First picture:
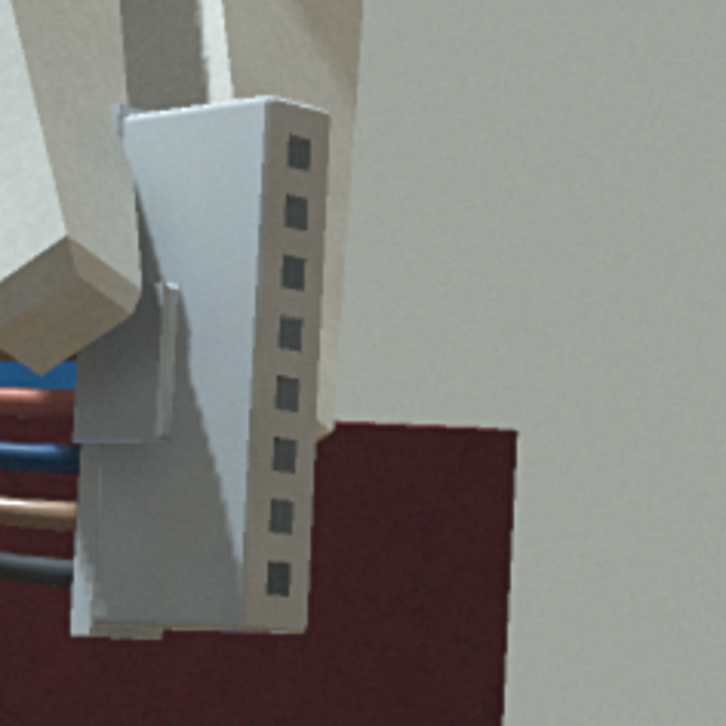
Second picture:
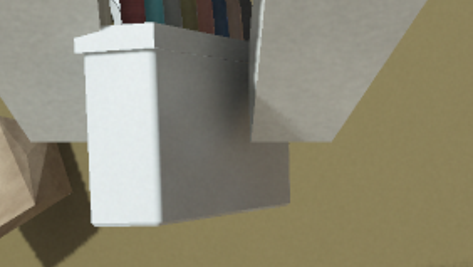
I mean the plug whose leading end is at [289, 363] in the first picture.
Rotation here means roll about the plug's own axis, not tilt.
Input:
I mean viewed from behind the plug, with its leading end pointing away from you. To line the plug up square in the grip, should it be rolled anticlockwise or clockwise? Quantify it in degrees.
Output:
22° anticlockwise
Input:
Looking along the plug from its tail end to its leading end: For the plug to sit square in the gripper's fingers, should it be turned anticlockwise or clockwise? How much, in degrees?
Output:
22° anticlockwise
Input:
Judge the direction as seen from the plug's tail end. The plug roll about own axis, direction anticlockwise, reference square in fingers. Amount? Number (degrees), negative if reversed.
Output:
-22
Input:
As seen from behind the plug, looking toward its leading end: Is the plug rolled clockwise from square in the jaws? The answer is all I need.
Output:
Yes
